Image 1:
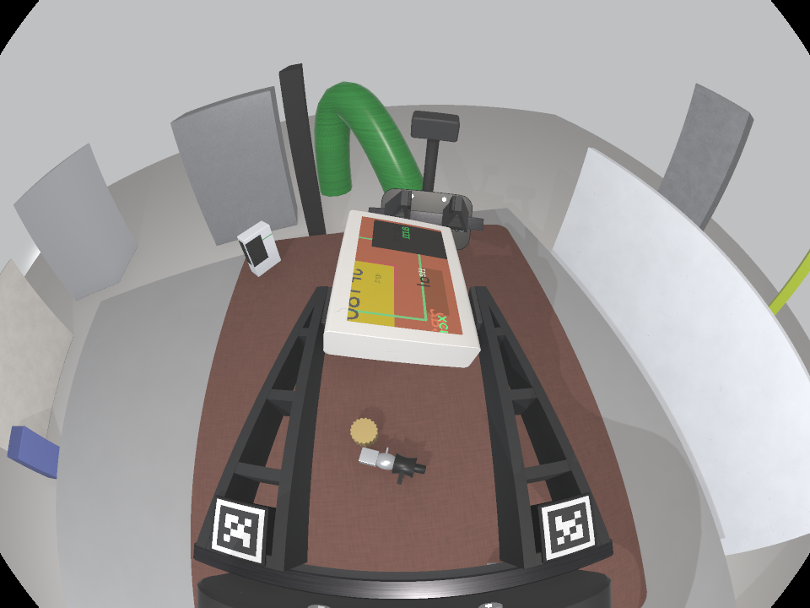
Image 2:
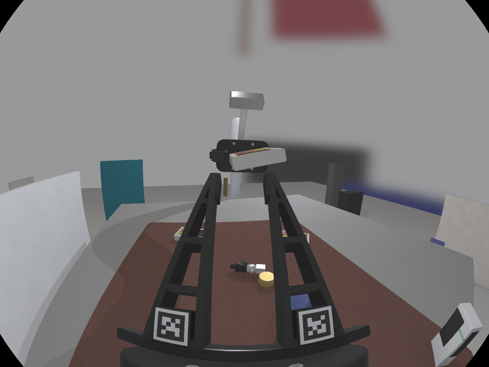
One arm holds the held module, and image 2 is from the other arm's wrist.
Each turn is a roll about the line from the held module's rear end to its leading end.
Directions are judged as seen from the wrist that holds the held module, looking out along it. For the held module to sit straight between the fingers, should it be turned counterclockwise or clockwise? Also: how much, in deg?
Counterclockwise, 13°
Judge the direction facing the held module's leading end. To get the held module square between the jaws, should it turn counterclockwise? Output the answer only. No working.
No
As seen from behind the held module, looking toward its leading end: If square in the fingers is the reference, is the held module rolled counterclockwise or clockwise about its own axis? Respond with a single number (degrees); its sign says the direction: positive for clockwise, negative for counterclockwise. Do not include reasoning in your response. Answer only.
13
